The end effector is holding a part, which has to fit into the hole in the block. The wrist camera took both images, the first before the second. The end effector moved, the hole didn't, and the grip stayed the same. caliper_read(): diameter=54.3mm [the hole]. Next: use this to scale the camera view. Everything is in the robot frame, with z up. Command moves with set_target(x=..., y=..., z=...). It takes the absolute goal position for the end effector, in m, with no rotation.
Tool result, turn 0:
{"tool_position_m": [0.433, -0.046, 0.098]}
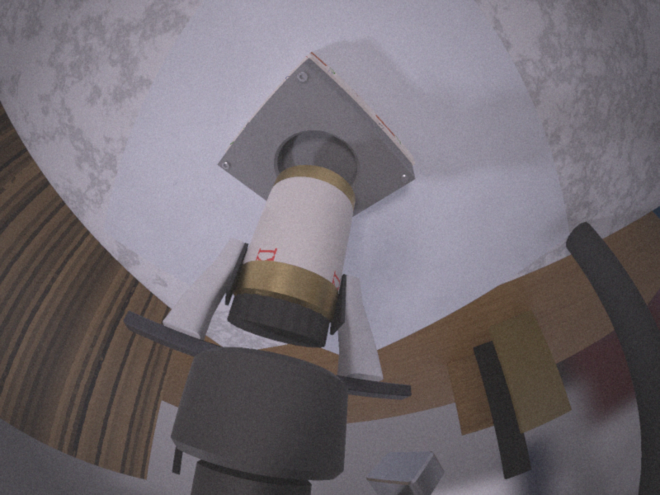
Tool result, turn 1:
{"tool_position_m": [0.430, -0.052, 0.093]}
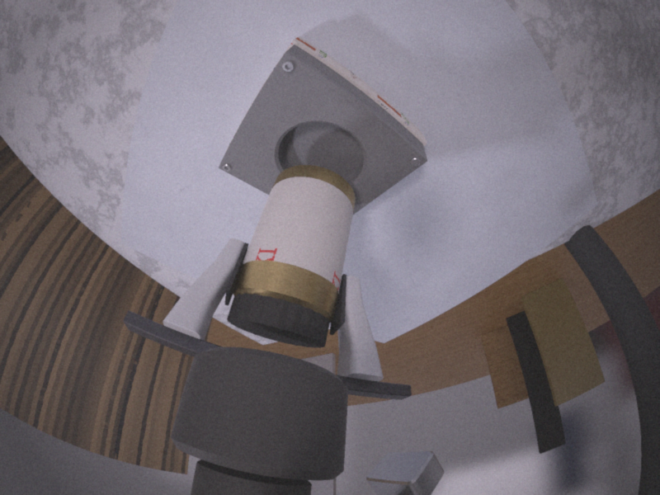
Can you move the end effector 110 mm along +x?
set_target(x=0.540, y=-0.052, z=0.093)

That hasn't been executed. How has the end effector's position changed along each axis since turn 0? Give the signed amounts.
[-0.003, -0.006, -0.005]

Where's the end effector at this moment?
[0.430, -0.052, 0.093]
